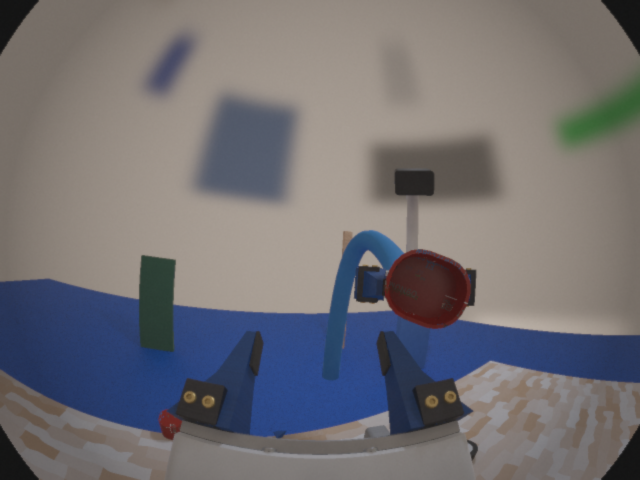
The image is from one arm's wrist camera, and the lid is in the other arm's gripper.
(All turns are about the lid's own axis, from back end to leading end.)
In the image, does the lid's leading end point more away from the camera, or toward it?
Toward
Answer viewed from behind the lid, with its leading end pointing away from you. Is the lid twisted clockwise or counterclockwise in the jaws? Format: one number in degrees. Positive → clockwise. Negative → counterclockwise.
-18
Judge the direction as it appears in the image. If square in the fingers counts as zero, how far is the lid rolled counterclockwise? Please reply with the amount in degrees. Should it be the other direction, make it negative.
-18
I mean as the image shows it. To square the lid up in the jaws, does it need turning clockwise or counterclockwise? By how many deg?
18° counterclockwise
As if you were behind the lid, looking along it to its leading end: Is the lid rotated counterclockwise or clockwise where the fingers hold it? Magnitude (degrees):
18° counterclockwise
